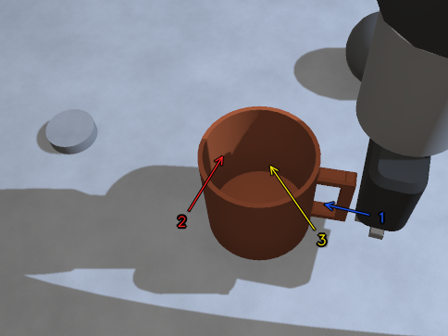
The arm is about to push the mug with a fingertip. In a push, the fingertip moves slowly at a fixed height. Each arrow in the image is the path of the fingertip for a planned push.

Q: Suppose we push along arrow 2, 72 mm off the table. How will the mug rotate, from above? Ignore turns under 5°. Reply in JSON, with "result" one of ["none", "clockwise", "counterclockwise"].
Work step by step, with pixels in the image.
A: The push goes from (188, 210) to (222, 156).
In the image, it goes mostly up.
The center of mass is at (266, 192). Projected to the push's height, it's at (266, 168).
The push's line passes left of the center of mass.
Pushing up, left of the center of mass, turns it clockwise.
Answer: {"result": "clockwise"}
